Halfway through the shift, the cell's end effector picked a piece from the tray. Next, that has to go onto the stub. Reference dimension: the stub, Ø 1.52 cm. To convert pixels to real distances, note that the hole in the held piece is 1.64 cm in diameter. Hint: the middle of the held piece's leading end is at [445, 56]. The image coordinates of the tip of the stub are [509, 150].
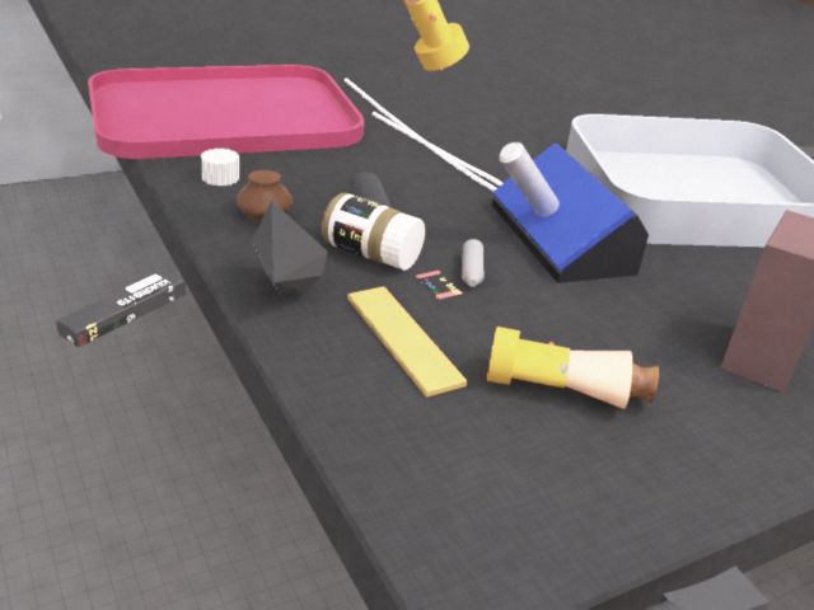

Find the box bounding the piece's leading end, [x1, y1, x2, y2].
[423, 41, 468, 71]
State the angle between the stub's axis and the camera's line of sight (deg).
56.0
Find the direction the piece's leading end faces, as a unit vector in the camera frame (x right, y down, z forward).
[0.42, 0.68, 0.60]
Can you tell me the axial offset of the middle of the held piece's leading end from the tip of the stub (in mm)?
69
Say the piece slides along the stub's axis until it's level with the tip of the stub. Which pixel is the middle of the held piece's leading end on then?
[507, 148]
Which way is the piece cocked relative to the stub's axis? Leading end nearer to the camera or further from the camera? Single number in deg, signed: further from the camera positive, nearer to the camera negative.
-2.5
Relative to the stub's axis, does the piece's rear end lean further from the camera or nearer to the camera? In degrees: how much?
2.5° further
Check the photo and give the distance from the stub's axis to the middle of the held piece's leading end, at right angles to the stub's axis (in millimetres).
3
